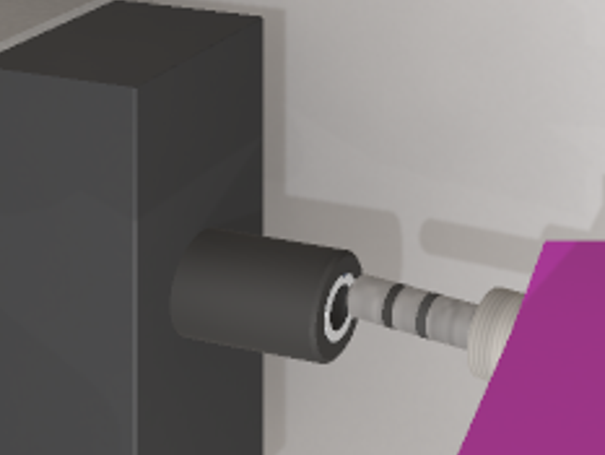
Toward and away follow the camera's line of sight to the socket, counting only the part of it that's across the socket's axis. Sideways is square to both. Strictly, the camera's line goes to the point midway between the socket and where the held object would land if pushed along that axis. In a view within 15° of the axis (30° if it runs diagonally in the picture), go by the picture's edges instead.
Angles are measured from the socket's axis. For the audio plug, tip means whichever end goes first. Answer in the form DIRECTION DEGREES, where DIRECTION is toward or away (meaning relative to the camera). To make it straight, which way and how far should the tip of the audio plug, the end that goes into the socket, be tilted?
toward 7
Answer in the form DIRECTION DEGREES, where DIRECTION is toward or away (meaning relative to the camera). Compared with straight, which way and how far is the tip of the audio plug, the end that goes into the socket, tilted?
away 7
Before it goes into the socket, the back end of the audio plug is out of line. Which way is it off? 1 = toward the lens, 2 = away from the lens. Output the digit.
1
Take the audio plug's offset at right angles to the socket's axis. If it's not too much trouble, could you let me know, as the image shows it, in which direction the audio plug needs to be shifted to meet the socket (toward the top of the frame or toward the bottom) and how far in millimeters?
Toward the bottom of the frame, 1.2 mm
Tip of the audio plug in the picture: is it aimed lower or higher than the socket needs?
higher
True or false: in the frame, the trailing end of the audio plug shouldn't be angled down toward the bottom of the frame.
True
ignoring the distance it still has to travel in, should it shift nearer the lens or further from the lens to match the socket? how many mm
further from the lens, 6.2 mm
